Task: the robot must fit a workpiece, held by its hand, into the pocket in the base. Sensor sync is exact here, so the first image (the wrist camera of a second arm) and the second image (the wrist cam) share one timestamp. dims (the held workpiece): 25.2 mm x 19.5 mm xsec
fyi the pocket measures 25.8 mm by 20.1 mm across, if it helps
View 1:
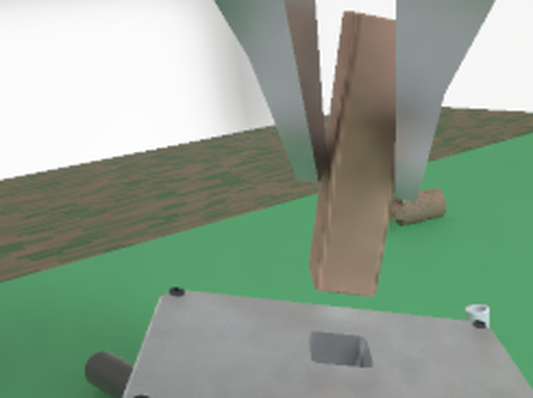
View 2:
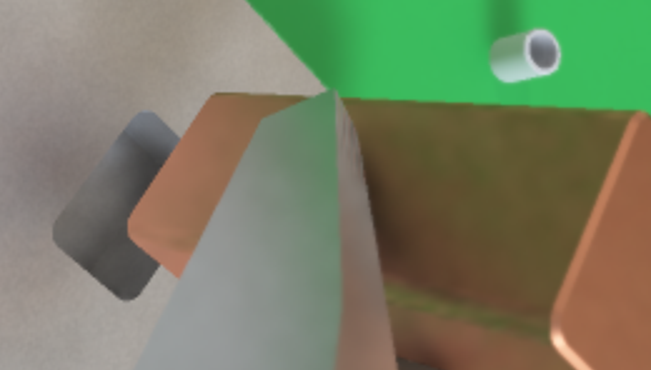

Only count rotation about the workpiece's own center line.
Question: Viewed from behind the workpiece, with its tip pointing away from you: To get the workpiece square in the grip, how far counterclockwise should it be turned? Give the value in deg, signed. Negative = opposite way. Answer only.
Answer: -18.1
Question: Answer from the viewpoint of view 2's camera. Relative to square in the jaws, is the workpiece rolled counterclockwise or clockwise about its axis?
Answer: Counterclockwise
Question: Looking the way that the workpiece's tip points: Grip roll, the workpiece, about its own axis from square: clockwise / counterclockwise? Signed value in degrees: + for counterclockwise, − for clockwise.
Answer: +18.1
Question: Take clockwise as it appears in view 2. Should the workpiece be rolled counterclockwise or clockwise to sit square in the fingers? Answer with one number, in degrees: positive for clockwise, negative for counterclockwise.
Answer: +18.1
